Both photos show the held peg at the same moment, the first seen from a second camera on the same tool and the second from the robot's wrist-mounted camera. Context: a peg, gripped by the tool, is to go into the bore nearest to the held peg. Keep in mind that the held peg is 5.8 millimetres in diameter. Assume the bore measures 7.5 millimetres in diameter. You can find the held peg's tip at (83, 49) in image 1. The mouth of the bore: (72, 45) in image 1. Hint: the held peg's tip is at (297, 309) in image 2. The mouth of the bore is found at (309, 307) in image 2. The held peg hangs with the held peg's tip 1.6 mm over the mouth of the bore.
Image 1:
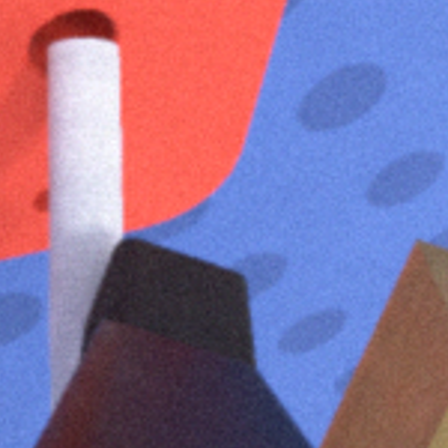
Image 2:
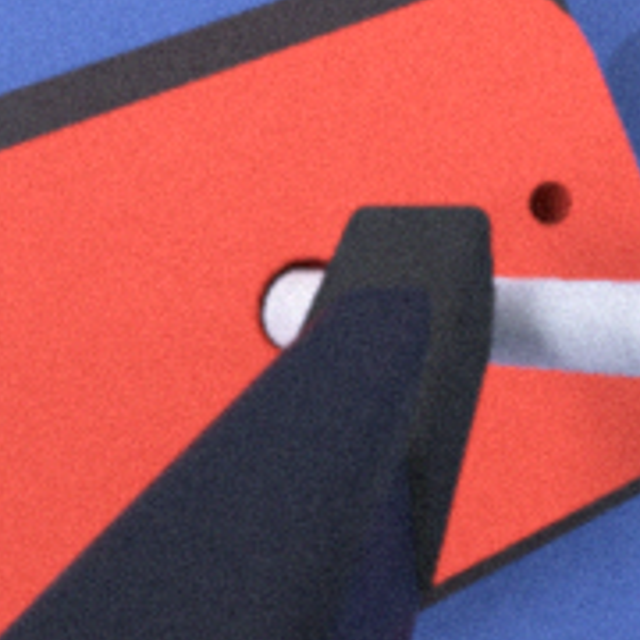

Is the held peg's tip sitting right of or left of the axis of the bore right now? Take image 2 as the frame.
left
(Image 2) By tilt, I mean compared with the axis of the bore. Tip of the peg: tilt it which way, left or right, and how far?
31° to the right
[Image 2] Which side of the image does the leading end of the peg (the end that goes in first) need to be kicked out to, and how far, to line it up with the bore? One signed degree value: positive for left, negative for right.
-31°
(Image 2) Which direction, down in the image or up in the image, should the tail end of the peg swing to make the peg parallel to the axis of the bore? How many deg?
2 degrees up
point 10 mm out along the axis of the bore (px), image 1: (113, 133)
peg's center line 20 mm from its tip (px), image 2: (474, 319)
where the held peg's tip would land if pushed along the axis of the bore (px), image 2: (295, 309)
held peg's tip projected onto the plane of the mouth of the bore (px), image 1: (76, 35)
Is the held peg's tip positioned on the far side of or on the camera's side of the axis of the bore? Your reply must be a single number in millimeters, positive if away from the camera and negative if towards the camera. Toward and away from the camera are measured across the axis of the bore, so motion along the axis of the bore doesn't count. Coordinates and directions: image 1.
-1
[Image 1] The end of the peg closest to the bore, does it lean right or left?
It leans right.
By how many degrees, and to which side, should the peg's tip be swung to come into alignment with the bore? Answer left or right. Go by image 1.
23 degrees, left
